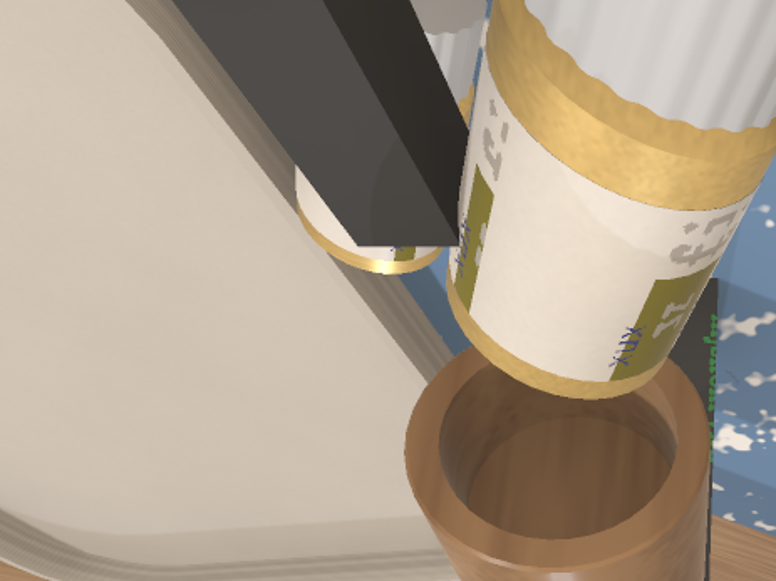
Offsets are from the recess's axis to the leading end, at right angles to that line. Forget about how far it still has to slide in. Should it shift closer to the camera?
Yes
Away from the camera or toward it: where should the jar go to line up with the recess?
Toward it
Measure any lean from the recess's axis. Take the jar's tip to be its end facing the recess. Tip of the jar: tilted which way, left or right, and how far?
20° to the left
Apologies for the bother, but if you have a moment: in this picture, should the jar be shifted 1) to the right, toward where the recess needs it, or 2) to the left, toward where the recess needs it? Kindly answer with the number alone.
2
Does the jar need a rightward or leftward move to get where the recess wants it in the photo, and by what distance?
Leftward, 2.5 mm
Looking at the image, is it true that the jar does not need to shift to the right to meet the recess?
Yes
